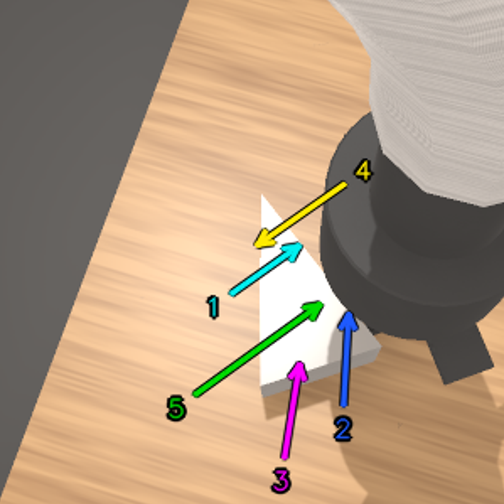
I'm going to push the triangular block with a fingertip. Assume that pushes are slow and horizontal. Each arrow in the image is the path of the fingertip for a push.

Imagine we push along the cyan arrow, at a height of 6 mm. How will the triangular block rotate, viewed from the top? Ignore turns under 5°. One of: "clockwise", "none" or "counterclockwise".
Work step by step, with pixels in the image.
The push goes from (232, 293) to (298, 246).
In the image, it goes mostly right.
The center of mass is at (300, 316). Projected to the push's height, it's at (299, 322).
The push's line passes above the center of mass.
Pushing right, above the center of mass, turns it clockwise.
Answer: clockwise
